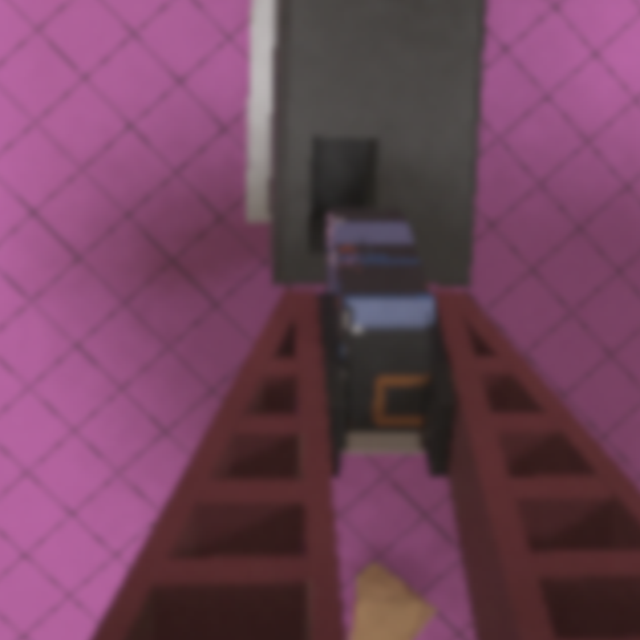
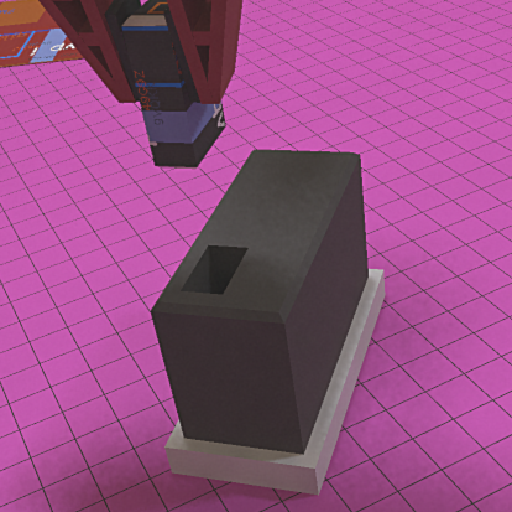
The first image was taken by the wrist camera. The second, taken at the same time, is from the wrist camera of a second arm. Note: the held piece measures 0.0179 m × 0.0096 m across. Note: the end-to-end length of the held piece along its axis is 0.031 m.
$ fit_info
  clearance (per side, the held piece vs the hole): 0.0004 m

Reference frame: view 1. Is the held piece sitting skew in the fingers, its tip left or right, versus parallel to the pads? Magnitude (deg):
0°
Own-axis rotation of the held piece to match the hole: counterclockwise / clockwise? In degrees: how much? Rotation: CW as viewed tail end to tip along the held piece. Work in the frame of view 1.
0°
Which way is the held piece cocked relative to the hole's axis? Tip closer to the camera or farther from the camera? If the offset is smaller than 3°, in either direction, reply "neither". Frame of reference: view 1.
neither
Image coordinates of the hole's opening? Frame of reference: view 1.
[343, 195]
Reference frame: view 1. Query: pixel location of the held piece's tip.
[362, 271]
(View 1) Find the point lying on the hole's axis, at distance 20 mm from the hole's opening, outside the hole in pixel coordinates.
[353, 241]
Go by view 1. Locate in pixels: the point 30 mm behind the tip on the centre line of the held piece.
[386, 376]
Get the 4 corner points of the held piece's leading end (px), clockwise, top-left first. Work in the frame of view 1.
[334, 212], [394, 213], [388, 329], [330, 329]
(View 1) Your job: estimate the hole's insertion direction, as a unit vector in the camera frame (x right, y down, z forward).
[-0.09, -0.16, 0.98]
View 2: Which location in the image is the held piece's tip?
[192, 149]
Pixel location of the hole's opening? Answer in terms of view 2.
[215, 268]
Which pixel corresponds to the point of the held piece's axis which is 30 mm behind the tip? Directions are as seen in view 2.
[163, 7]
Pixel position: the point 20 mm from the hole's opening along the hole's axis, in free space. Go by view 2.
[200, 194]
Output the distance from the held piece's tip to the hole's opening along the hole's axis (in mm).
31 mm
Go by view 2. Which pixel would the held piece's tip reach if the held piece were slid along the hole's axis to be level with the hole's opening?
[216, 269]
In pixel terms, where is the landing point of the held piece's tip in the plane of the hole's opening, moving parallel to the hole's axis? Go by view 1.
[344, 196]
